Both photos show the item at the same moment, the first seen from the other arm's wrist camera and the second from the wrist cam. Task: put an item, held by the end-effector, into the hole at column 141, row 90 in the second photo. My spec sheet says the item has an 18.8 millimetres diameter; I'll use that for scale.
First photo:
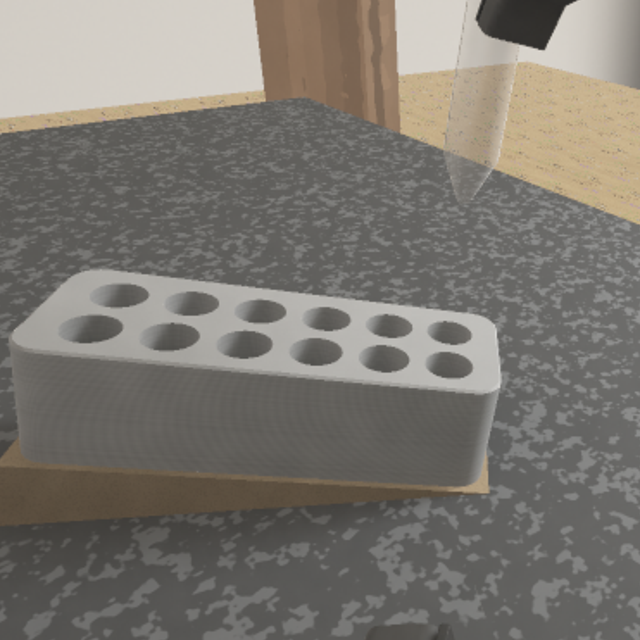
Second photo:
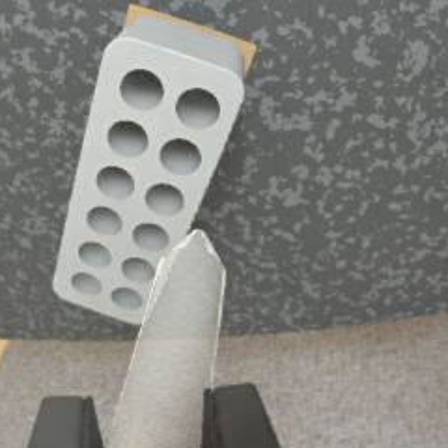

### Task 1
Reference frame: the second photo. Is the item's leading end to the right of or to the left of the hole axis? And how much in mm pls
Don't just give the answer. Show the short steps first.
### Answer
Leading end at (198,235), hole at (141,90)
Gap along the axis ≈ 74.9 mm
Pushed straight in, it lands at (215,129)
Its miss has a component of 83.3 px right
Scale that way ≈ 2.31 px/mm
Offset = 83.3 / 2.31 = 36.1 mm
=> Right, 36.1 mm
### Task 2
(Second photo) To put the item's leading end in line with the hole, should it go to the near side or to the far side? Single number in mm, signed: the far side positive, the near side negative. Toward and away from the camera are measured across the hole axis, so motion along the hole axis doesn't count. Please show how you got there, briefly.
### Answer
The second photo: leading end at (198,235), hole at (141,90)
The first photo: leading end at (463,201), hole at (449,332)
Let g be the gap along the axis, d the offset away from the second photo's camera, and s the offset to the right in the second photo
s ≈ 36.1 mm
In the second photo it looks 28.5 mm out along the axis: 0.4 g + 0.89 d - 0.2 s = 28.5
In the first photo it looks 46.0 mm out along the axis: 0.86 g - 0.04 d - 0.51 s = 46.0
Solving: g = 75.2 mm, d = 6.3 mm
=> -6.3
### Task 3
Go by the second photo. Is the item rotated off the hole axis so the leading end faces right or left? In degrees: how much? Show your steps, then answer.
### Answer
Leading end at (198,235)
50 mm back along its center line: (171,372)
If it were straight, that would be at (171,372)
The difference has a component of 0.0 px right
At about 4.39 px/mm, that's 0.0 / 4.39 = 0.0 mm
Its rear end leans asin(0.0 / 50) = 0° that way
=> 0°
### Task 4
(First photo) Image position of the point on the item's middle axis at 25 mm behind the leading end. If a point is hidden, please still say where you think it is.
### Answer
(474,132)
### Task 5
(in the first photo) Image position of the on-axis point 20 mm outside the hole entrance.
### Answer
(456,292)
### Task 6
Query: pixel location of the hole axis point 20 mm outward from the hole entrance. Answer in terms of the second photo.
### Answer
(131,107)
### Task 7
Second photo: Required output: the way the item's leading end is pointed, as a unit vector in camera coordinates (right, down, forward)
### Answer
[0.25, -0.54, 0.81]
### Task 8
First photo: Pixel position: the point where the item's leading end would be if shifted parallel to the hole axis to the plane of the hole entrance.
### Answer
(432,378)
